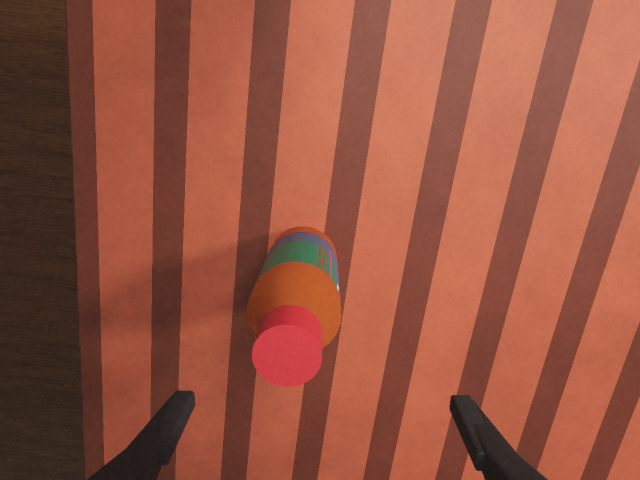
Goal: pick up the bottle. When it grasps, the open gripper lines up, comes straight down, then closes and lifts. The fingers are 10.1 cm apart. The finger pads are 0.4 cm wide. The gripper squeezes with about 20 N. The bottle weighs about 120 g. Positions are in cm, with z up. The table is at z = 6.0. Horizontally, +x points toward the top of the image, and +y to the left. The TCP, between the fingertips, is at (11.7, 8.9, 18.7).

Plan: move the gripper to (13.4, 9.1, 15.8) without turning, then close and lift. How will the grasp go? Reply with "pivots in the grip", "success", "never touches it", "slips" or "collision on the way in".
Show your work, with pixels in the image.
Open fingertips: (205, 325) and (429, 328)
Their height above the table: 9.8 cm
Way in: clear.
The fingers overlap it by 2.3 cm from their tips.
Width at the pads: 3.4 cm
Once gripped, the pads press on it about 15° from head-on.
Weight: about 120 g
Center of mass: (298, 288), 0.1 cm horizontally from the middle of where it's gripped
The pads can hold that.
Answer: success

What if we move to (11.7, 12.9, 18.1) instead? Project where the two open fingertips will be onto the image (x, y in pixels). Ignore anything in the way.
(103, 387) and (347, 391)

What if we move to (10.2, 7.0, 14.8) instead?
(258, 375) and (462, 378)

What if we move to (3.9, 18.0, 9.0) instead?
(114, 403) and (262, 406)

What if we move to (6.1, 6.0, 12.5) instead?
(284, 412) and (459, 415)
